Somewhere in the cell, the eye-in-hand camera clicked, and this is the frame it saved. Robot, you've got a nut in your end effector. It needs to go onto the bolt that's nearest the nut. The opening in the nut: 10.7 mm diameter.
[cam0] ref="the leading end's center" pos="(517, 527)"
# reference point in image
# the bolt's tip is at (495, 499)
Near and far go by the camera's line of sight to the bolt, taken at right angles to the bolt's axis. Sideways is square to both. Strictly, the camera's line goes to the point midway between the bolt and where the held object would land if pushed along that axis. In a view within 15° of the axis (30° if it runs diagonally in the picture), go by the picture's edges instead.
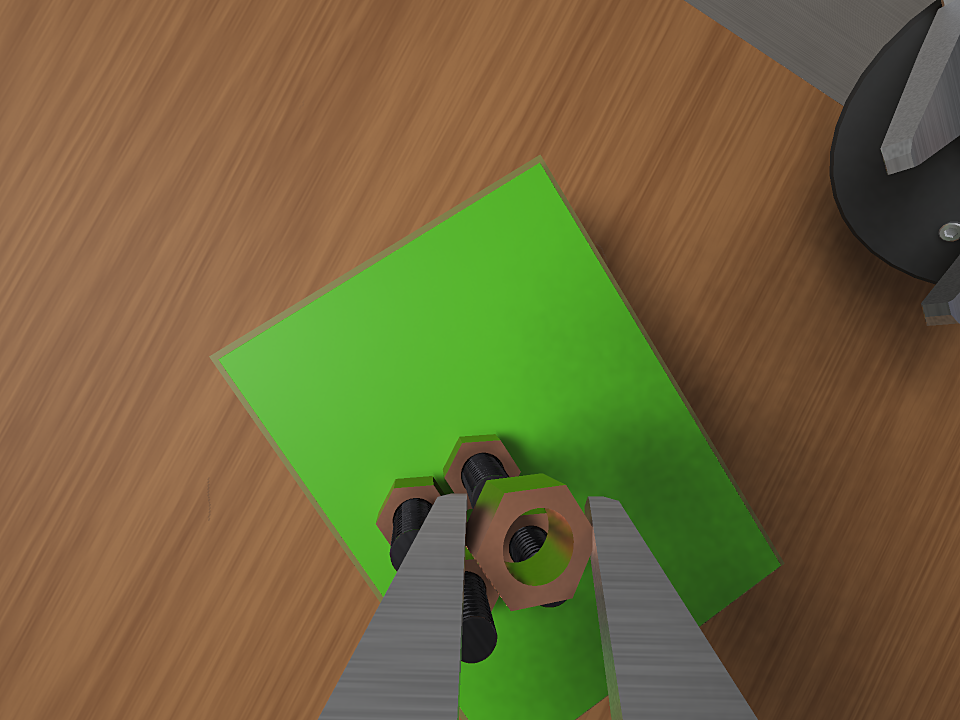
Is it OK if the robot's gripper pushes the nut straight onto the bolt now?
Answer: No. Tilt the nut's back end 10° left, pivoting on its leading end. Move the nut 1 mm left and 2 mm away from the camera. Then slide it straight on.

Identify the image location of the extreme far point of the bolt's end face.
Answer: (506, 519)

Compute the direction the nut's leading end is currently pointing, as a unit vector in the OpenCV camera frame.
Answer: [-0.28, 0.03, 0.96]

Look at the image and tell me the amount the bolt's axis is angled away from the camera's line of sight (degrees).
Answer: 20

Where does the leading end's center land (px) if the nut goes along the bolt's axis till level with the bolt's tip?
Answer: (495, 487)

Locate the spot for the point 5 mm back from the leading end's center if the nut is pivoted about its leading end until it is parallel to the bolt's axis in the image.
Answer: (524, 540)
